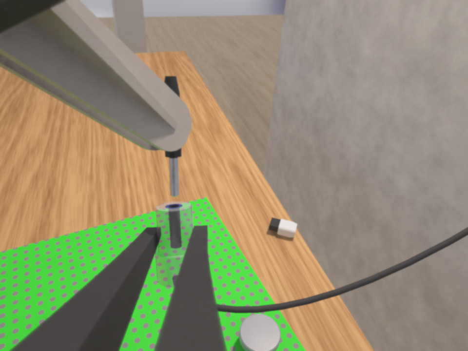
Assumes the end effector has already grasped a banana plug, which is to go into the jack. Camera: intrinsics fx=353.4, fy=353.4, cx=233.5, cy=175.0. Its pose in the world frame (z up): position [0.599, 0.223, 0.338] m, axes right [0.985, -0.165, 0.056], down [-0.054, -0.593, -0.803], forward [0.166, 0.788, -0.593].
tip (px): (174, 196)
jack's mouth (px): (173, 206)
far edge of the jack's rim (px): (173, 204)
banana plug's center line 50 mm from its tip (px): (170, 80)
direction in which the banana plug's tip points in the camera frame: [0.00, 0.98, 0.20]
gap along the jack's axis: 0.0020 m
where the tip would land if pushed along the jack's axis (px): (175, 200)
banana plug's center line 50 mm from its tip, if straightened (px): (168, 81)
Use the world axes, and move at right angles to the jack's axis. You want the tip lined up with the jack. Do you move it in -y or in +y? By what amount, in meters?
-y, 0.0089 m
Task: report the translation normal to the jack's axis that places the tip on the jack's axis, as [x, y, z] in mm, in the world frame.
[-0.6, -8.9, 4.4]
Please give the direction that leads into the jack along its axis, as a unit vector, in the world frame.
[0.00, -0.44, -0.90]
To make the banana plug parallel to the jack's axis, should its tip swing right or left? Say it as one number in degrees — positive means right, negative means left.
+1
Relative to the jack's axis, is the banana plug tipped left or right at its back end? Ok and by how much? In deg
right, 1 degree
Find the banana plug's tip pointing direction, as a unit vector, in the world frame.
[-0.02, -0.42, -0.91]
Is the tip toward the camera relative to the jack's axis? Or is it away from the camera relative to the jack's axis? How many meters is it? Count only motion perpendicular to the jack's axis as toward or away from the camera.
away, 0.0099 m
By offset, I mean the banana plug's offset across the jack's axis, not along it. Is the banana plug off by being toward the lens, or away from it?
Away from the lens, 9.9 mm.
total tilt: 2 degrees
